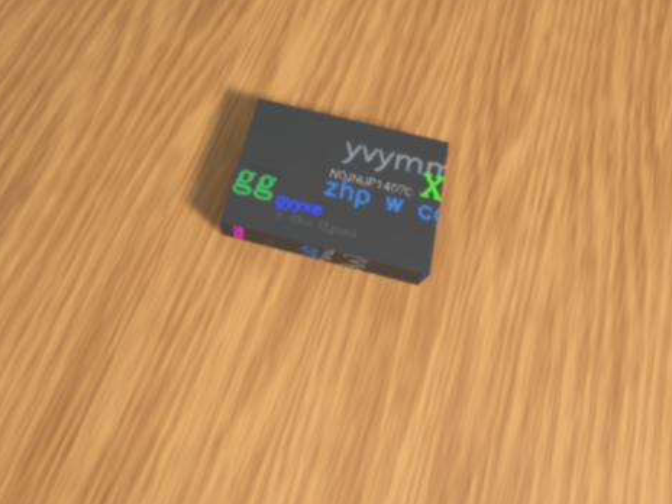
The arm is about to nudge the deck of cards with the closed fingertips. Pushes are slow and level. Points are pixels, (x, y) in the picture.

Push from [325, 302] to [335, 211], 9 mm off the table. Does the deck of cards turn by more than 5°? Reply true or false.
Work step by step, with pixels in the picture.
In the picture, it goes mostly up.
The center of mass is at [335, 188].
The push's line passes through the center of mass.
Pushing up, through the center of mass, slides it with almost no turn.
Answer: false
